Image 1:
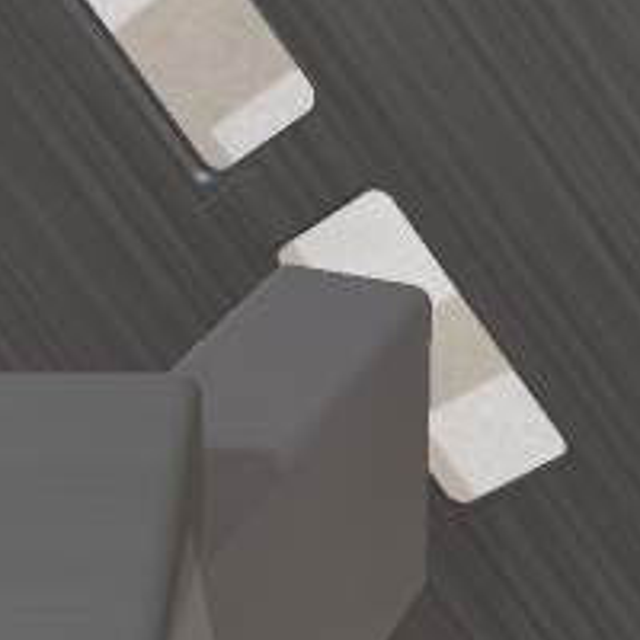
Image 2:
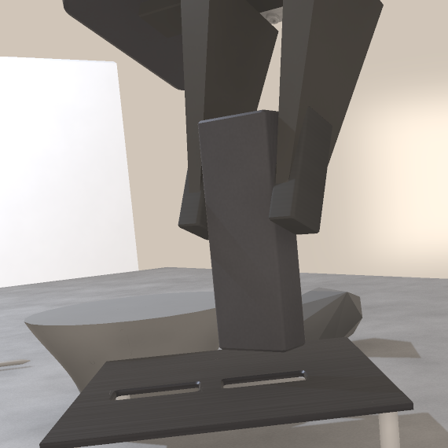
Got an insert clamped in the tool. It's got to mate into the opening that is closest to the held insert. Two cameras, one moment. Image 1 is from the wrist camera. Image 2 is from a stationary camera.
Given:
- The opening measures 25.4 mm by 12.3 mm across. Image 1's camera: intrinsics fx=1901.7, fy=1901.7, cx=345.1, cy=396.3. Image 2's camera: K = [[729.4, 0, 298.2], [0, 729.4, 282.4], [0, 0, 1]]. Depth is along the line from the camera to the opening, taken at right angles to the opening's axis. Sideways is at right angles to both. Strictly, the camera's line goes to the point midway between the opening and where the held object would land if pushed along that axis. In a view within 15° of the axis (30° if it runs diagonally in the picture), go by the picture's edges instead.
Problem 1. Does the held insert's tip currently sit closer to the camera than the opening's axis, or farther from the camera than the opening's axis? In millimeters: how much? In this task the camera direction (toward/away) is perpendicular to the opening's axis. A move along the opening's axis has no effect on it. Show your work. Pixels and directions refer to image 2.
Image 2: leading end at (262, 347), opening at (264, 379)
Image 1: leading end at (355, 426), opening at (414, 358)
Let g be the gap along the axis, d the offset away from image 2's camera, and s the offset to the right in image 2
s ≈ 0.2 mm
In image 2 it looks 9.5 mm out along the axis: 0.97 g + 0.22 d = 9.5
In image 1 it looks 6.6 mm out along the axis: 0.54 g - 0.79 d + 0.28 s = 6.6
Solving: g = 10.1 mm, d = -1.4 mm
=> 1.4 mm closer

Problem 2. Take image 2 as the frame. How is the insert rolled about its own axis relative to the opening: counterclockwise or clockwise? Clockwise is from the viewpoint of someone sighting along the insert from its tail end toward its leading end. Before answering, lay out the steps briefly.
Across its leading end, its midline runs from (231, 346) to (294, 348)
Matched to the opening, that would run from (223, 351) to (300, 343)
So it's rolled about 39° clockwise
=> Clockwise

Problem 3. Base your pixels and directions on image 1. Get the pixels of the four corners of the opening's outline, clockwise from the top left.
(261, 261), (377, 186), (571, 457), (449, 519)

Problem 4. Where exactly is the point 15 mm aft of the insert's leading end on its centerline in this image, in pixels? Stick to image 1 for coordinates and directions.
(272, 528)

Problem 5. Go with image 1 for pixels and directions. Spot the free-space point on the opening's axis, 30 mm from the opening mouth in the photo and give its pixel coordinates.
(253, 556)

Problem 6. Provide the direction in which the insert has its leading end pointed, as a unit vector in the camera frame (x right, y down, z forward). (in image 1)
[0.37, -0.44, 0.82]

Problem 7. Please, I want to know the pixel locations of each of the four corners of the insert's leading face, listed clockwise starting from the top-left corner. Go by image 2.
(221, 349), (241, 342), (303, 345), (284, 352)

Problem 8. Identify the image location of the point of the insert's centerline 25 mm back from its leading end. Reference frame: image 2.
(254, 265)

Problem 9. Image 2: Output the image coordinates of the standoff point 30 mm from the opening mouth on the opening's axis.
(255, 281)

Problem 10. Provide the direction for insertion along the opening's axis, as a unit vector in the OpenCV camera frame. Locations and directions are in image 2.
[0.08, 0.99, 0.10]

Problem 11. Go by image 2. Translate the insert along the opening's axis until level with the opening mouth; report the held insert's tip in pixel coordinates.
(265, 380)

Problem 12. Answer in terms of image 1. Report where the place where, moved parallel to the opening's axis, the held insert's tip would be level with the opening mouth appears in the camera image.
(403, 367)

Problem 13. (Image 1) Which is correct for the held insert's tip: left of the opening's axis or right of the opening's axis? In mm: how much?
0.2 mm left

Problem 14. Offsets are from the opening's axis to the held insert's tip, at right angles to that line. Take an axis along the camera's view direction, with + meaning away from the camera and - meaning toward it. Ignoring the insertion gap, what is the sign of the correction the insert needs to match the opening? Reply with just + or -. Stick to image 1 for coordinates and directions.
-

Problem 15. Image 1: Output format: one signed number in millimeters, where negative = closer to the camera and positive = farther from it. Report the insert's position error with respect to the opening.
1.3
